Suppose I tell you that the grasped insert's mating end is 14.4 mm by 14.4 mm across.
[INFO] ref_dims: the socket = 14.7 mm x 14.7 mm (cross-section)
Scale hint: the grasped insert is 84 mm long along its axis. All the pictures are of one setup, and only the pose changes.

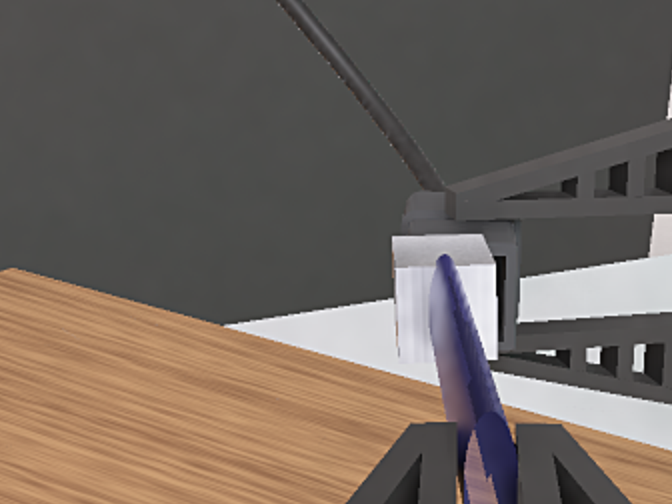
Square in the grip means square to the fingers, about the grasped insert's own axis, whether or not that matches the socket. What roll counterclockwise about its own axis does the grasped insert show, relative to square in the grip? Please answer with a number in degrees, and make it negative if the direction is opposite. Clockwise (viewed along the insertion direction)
2
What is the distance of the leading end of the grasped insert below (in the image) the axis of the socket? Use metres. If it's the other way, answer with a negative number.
-0.004
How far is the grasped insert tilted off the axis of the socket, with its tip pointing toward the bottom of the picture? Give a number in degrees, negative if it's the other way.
-1

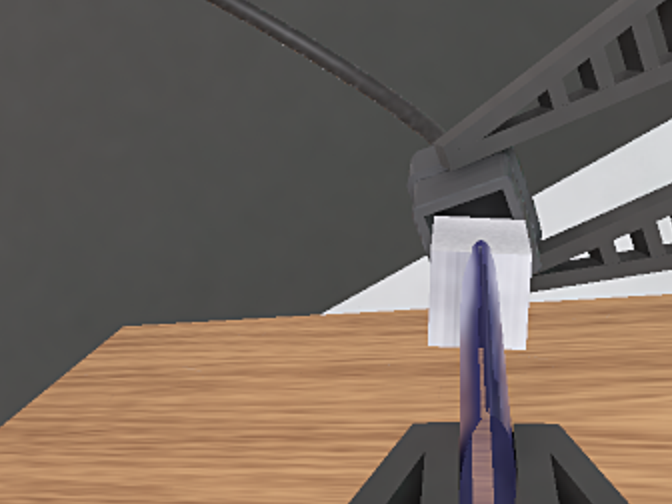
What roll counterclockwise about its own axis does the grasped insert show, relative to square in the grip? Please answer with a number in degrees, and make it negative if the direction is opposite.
-2
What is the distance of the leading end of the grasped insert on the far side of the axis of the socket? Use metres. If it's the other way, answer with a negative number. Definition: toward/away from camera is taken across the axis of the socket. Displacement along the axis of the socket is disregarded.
-0.002
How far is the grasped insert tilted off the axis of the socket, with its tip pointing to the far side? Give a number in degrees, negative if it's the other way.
1

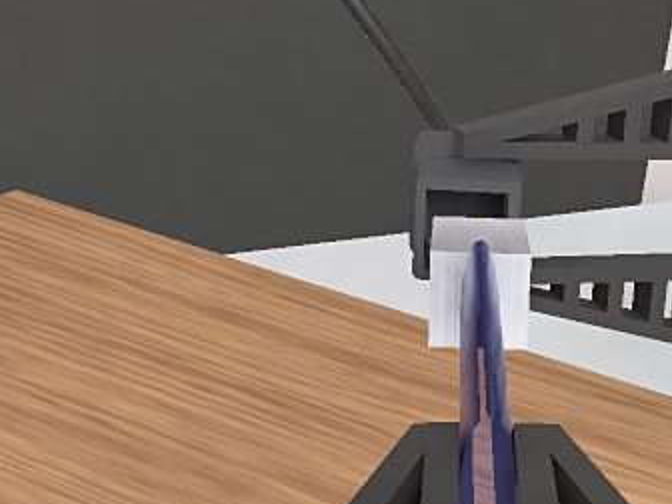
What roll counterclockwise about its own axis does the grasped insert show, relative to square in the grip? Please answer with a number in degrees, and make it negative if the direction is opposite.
-1
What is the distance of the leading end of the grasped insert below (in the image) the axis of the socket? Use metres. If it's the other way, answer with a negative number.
0.000
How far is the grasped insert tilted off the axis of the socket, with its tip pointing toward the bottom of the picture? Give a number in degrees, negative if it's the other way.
0

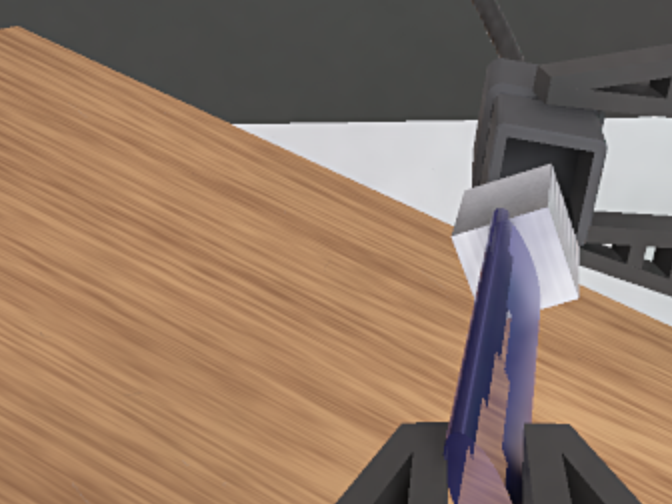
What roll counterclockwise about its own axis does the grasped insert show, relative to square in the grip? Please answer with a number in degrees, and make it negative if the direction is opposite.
20
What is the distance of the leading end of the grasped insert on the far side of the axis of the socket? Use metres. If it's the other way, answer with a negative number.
0.001
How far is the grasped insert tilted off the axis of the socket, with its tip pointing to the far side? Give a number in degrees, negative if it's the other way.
1

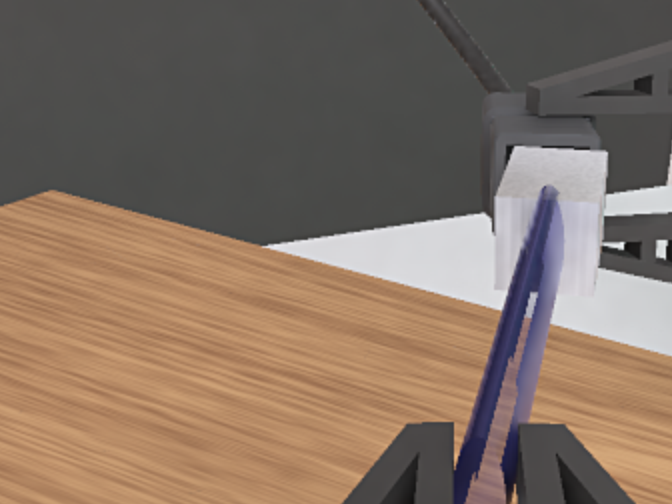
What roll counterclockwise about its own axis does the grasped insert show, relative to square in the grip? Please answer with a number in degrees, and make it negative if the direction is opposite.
1
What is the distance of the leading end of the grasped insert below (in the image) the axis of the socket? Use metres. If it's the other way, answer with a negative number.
-0.004
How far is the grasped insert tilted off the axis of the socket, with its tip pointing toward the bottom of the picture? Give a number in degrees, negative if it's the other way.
-9

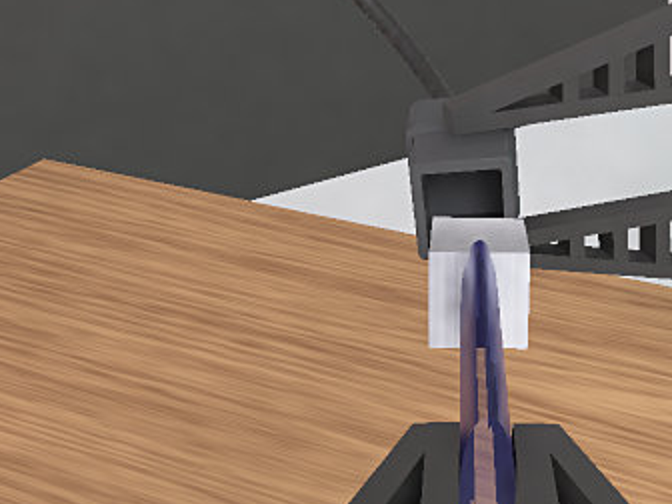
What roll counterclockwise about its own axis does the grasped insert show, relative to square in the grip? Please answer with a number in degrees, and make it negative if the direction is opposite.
0
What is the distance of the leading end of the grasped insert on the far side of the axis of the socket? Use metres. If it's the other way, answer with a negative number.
-0.001
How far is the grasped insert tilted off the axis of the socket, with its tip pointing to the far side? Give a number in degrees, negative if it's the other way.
6

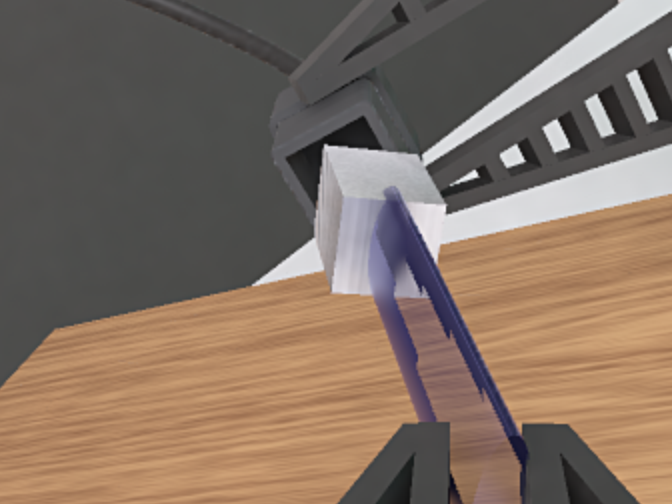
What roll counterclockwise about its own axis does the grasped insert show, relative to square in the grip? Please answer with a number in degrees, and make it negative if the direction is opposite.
-9
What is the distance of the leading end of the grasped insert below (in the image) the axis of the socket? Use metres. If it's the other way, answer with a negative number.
0.000
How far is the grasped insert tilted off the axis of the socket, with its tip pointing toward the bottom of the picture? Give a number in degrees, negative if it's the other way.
-6

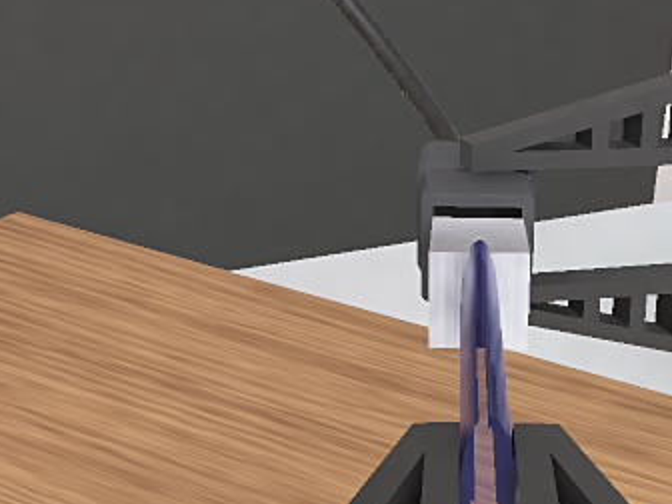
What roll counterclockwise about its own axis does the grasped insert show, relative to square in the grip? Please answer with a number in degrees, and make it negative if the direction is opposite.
0
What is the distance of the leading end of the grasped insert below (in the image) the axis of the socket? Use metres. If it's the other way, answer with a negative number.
0.000
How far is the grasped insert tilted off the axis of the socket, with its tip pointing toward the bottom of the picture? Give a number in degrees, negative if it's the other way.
0
